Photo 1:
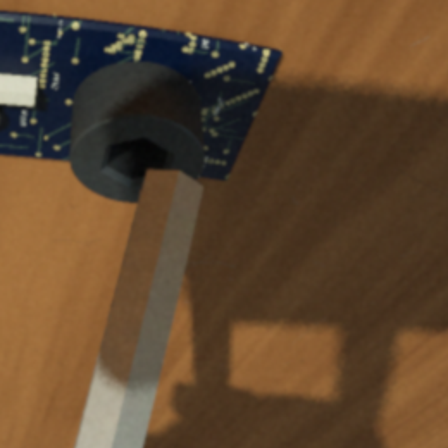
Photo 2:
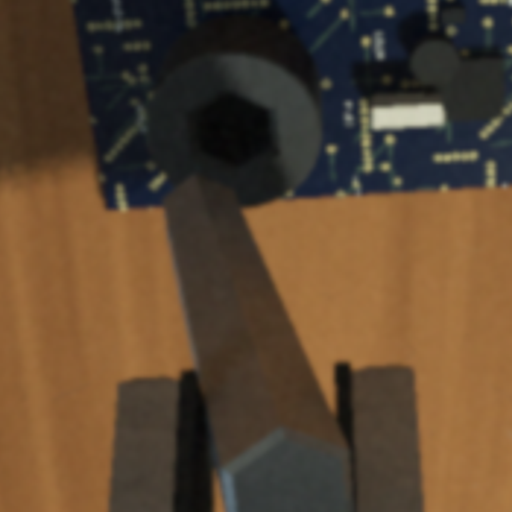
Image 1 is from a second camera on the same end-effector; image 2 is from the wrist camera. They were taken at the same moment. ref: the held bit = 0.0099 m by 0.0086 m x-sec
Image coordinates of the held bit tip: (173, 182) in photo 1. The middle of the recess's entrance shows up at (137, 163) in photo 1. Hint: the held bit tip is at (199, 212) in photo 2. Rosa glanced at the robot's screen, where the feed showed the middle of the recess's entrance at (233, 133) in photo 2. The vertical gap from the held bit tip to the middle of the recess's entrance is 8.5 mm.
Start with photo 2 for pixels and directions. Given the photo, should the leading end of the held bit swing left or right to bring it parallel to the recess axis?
Right
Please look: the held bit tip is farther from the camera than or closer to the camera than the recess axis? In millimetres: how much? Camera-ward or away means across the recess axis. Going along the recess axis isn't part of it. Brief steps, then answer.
Photo 2: leading end at (199, 212), recess at (233, 133)
Photo 1: leading end at (173, 182), recess at (137, 163)
Let g be the gap along the axis, d the offset away from photo 2's camera, and s the offset to the right in photo 2
s ≈ -2.6 mm
In photo 2 it looks 10.0 mm out along the axis: 0.44 g + 0.9 d + 0.02 s = 10.0
In photo 1 it looks 2.9 mm out along the axis: 0.75 g - 0.6 d - 0.28 s = 2.9
Solving: g = 8.5 mm, d = 7.0 mm
=> 7.0 mm farther
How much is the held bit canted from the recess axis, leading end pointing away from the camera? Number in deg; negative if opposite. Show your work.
Leading end at (199, 212)
50 mm back along its center line: (246, 360)
If it were straight, that would be at (154, 486)
The difference has a component of 121.5 px closer to the camera
At about 8.99 px/mm, that's 121.5 / 8.99 = 13.5 mm
Its rear end leans asin(13.5 / 50) = 16° that way, so its leading end points farther from the camera
=> 16
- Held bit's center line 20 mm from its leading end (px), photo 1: (143, 302)
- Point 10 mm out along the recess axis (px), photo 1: (137, 210)
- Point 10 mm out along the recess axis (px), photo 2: (228, 170)
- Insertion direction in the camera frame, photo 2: [0.03, -0.47, 0.88]
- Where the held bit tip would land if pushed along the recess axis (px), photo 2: (204, 179)
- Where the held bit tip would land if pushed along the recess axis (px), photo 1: (171, 141)
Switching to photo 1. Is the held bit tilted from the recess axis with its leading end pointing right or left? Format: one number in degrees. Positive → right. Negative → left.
13
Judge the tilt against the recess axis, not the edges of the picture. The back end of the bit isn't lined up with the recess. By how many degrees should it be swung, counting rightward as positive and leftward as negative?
+13°
